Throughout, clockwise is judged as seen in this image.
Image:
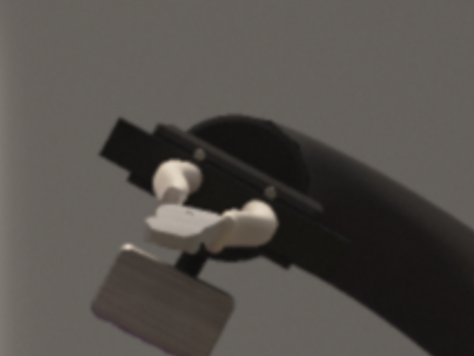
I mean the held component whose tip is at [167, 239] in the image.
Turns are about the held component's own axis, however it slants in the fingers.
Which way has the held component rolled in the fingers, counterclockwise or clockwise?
counterclockwise
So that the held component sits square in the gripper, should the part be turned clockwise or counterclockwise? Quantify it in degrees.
clockwise, 16 degrees
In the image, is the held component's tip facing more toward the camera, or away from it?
toward
